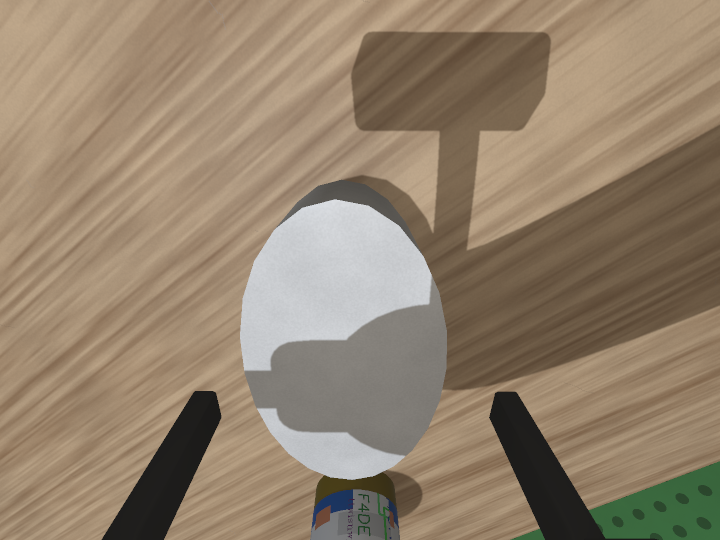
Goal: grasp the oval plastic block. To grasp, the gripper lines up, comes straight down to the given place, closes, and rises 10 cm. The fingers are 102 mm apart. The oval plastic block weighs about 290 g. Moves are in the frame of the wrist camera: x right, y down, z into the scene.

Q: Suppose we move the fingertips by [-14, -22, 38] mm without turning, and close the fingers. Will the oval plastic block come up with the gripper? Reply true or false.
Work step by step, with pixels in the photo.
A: Open fingertips: [225, 327] and [431, 328]
Their height above the table: 4 mm
Way in: clear.
The fingers overlap it by 37 mm from their tips.
Width at the pads: 76 mm
Once gripped, the pads press on it head-on.
Weight: about 290 g
Center of mass: [347, 338], 6 mm horizontally from the middle of where it's gripped
The pads can hold that.
Answer: true
